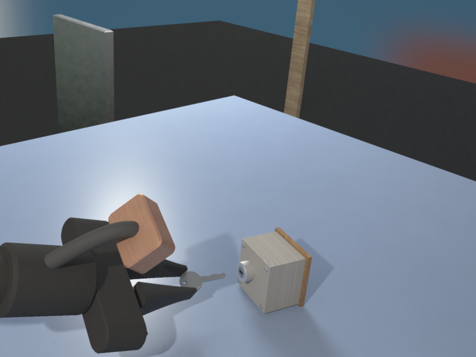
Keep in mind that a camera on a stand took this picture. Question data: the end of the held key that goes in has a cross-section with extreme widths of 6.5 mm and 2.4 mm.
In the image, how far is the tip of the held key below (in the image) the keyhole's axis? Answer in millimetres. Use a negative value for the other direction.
-1.4
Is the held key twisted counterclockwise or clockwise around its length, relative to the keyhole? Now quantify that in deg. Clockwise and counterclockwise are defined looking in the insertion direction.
Hard to tell from this view: somewhere between 53 deg clockwise and 23 deg counterclockwise. I'd look again from closer, or from another side.
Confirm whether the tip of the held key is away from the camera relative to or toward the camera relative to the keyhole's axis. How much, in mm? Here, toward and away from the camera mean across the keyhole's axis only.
Can't tell exactly from this view: probably between 1.0 mm toward and 10.0 mm away. I'd look again from closer, or from another side.
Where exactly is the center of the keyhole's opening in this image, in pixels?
[241, 272]
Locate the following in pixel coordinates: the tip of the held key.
[225, 274]
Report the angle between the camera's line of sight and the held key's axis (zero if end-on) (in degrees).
66 deg
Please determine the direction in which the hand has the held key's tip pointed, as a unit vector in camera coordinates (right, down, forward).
[0.89, -0.10, 0.44]
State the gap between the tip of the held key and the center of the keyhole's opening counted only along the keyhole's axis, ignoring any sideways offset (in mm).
18.2 mm
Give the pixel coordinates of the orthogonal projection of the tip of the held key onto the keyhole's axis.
[226, 275]
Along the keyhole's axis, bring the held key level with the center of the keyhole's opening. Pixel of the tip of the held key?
[240, 271]
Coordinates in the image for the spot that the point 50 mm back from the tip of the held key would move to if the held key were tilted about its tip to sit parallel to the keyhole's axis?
[182, 285]
